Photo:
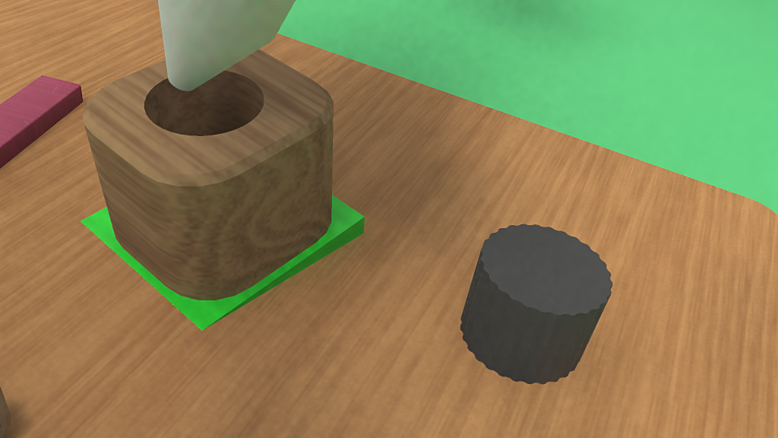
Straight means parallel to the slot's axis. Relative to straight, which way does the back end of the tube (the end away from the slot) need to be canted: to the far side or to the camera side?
Far side

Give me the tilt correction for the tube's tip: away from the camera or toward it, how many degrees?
Toward the camera, 13.3°

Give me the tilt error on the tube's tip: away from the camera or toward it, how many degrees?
Away from the camera, 13.3°

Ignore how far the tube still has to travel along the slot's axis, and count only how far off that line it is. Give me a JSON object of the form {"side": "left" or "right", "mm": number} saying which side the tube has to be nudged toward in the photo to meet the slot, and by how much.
{"side": "right", "mm": 3.7}

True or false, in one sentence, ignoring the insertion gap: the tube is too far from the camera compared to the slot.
True, it is too far from the camera.

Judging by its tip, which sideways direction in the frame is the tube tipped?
Left
